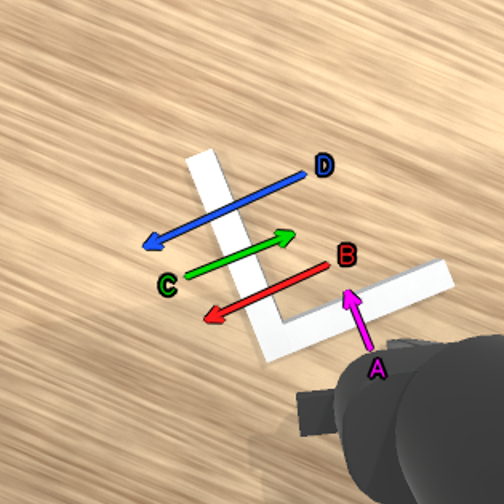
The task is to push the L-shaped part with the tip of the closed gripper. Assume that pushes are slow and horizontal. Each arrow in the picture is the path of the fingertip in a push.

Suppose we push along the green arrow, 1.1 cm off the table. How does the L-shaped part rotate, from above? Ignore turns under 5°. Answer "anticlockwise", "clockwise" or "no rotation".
clockwise
